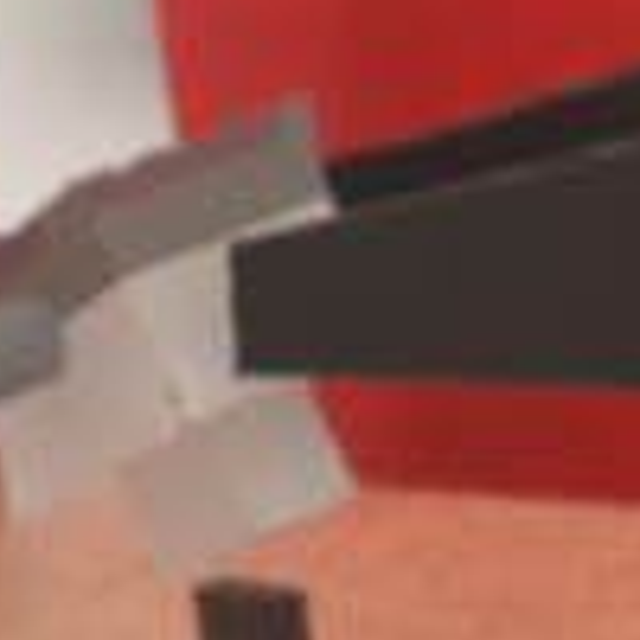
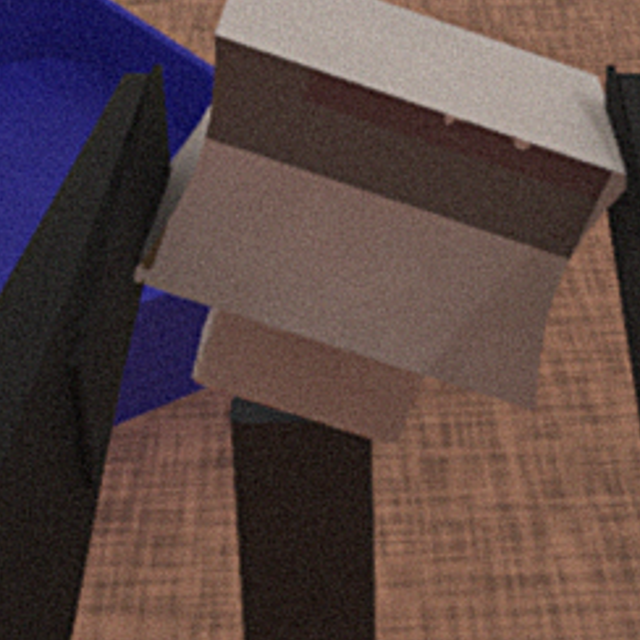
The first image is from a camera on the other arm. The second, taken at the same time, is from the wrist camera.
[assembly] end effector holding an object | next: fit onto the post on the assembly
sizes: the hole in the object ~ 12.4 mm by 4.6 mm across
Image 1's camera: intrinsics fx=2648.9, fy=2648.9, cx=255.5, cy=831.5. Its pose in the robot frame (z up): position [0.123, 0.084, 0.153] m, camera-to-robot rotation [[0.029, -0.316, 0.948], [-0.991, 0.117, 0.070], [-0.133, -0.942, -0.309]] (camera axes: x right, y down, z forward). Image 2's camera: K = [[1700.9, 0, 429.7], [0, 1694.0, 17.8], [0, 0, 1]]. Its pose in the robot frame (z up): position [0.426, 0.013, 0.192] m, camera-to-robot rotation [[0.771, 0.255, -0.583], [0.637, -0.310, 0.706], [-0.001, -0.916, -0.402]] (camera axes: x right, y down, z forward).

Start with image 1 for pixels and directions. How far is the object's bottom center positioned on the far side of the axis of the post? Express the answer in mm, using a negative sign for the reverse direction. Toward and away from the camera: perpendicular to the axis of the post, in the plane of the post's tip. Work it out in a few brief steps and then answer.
Image 1: bottom at x=262, y=539, post at x=247, y=587
Image 2: bottom at x=297, y=386, post at x=301, y=406
Let g be the gap along the axis, d the offset away from image 1's camera, and s the offset to the right in image 1
s ≈ 1.8 mm
In image 1 it looks 3.9 mm out along the axis: 0.98 g + 0.22 d = 3.9
In image 2 it looks -0.2 mm across the axis (right is positive): 0.75 d - 0.66 s = -0.2
Solving: g = 3.7 mm, d = 1.3 mm
=> 1.3
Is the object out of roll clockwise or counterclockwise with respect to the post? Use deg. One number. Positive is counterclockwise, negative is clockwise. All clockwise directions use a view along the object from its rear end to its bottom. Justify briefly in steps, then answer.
Across its bottom, its midline runs from x=219, y=560 to x=305, y=518
Matched to the post, that would run from x=219, y=560 to x=304, y=518
So it's rolled about 1° clockwise
=> -1
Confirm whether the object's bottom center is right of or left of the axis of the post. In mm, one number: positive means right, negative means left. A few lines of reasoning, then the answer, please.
Bottom at x=262, y=539, post at x=247, y=587
Gap along the axis ≈ 3.7 mm
Pushed straight on, it lands at x=268, y=581
Its miss has a component of 21.7 px right
Scale that way ≈ 11.8 px/mm
Offset = 21.7 / 11.8 = 1.8 mm
=> 1.8
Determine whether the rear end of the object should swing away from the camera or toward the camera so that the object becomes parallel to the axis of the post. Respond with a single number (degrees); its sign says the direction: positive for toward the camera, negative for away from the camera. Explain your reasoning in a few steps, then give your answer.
If it were straight, the object would be seen about 78° from end-on
It's seen about 90° from end-on
Its rear end leans 90 - 78 = 12° away from the camera, so its bottom points toward the camera
=> 12
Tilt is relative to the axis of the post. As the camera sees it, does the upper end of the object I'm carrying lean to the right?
No
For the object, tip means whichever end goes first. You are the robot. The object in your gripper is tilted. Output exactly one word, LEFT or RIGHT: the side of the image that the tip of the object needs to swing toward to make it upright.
LEFT
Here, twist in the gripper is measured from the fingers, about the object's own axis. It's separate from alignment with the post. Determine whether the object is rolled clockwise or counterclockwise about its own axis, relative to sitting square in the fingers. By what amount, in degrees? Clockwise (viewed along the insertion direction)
counterclockwise, 1°
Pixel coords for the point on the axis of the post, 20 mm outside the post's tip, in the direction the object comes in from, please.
x=214, y=351
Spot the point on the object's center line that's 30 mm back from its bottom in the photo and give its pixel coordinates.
x=103, y=215
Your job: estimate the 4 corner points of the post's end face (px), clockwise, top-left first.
x=184, y=587, x=223, y=575, x=311, y=588, x=272, y=601
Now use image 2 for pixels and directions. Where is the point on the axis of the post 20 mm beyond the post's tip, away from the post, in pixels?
x=293, y=202
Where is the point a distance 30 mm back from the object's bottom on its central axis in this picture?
x=422, y=63
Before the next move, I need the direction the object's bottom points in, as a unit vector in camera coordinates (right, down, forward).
[-0.35, 0.90, 0.25]
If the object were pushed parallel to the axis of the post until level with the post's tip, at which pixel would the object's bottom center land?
x=299, y=423
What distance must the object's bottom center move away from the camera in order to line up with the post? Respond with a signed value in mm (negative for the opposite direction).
2.2
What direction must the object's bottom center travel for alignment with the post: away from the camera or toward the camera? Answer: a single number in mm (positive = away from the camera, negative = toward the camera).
2.2
